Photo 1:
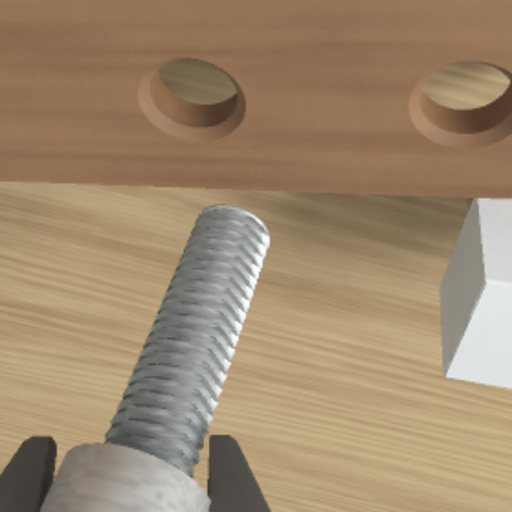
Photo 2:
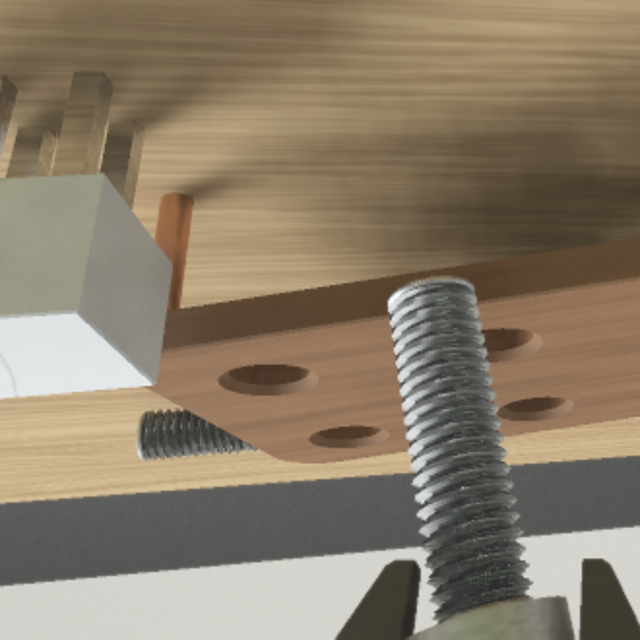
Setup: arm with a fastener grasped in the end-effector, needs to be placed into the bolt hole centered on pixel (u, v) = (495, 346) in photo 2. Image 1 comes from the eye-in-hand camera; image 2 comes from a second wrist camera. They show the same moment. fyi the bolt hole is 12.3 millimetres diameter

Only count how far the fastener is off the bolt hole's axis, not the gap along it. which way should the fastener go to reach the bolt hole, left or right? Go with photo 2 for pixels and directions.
right
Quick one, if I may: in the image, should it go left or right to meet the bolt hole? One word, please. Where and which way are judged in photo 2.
right
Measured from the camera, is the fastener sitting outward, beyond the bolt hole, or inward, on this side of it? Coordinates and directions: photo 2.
Inward
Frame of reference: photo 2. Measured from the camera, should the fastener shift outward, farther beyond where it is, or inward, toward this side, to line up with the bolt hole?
Outward
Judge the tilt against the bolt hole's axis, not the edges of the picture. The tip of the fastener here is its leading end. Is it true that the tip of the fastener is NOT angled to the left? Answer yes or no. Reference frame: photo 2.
no
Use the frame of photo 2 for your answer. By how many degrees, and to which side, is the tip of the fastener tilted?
8° to the left
